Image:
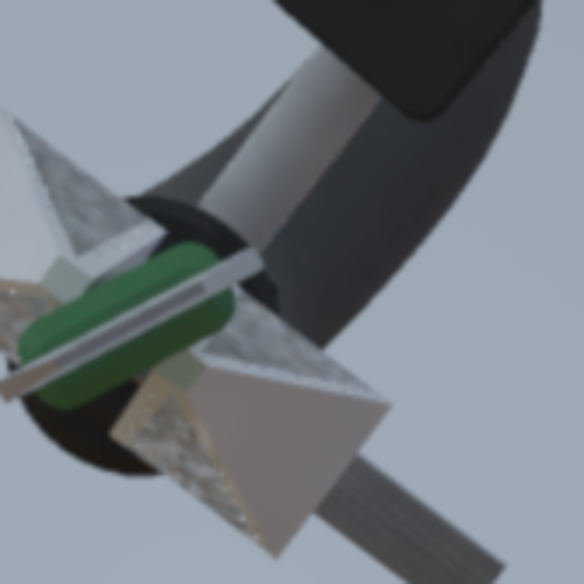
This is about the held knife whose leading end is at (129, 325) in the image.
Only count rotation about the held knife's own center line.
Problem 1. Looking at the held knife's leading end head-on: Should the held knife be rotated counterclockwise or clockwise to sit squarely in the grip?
Counterclockwise
